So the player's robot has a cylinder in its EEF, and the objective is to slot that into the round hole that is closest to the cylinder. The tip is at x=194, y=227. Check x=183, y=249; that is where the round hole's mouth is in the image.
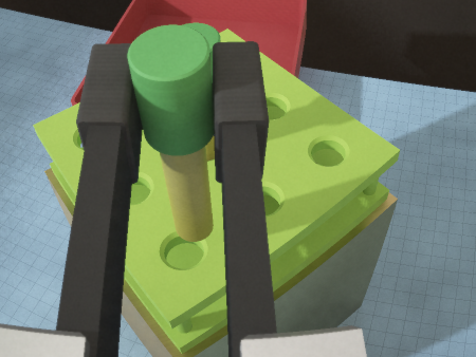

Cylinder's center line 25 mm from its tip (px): x=187, y=181
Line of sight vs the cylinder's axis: 29°
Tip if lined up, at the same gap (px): x=180, y=238
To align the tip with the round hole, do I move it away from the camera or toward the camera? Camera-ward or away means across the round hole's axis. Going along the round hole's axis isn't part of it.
Toward
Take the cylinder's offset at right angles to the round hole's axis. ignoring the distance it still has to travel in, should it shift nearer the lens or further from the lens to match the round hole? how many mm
nearer the lens, 3.2 mm
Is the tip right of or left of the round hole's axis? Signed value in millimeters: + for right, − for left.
4.5
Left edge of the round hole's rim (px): x=163, y=253
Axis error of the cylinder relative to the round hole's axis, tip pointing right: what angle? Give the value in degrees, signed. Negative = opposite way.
-1
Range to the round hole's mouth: 16.4 cm
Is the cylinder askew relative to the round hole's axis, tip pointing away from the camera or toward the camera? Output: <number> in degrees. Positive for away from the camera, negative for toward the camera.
4
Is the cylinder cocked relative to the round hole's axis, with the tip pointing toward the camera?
No
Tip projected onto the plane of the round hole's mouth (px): x=196, y=238
